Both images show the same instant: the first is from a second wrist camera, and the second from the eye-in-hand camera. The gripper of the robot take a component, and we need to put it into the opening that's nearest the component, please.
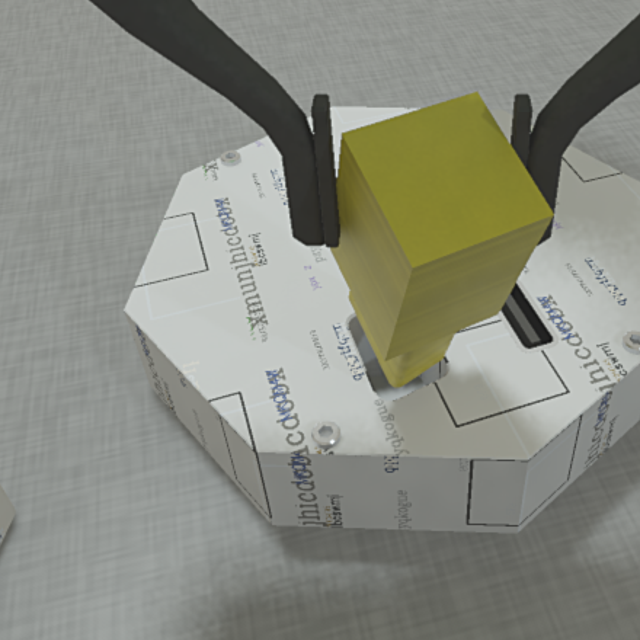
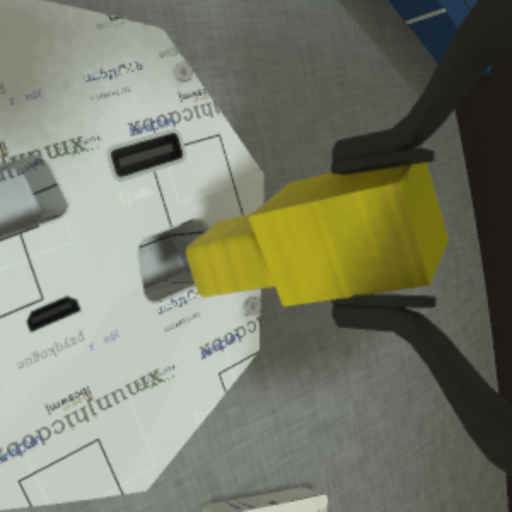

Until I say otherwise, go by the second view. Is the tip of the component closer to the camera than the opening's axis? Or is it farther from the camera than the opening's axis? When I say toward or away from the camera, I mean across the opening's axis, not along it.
Farther

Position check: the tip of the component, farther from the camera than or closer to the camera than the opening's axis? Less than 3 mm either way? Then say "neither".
Farther

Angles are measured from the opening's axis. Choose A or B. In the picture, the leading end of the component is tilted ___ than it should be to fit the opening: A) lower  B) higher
A

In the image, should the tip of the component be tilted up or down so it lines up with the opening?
up

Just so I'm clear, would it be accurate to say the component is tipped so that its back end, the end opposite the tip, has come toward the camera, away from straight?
No

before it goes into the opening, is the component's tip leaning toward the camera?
yes

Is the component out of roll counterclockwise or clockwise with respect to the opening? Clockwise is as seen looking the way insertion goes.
Counterclockwise
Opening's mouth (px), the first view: [398, 347]
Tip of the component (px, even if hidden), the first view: [398, 330]
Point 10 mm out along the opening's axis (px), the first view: [397, 315]
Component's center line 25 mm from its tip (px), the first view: [415, 276]
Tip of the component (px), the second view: [211, 256]
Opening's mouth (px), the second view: [180, 258]
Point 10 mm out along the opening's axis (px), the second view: [199, 257]
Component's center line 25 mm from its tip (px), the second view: [294, 240]
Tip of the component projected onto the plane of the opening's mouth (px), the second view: [192, 257]
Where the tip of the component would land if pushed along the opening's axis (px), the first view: [399, 361]
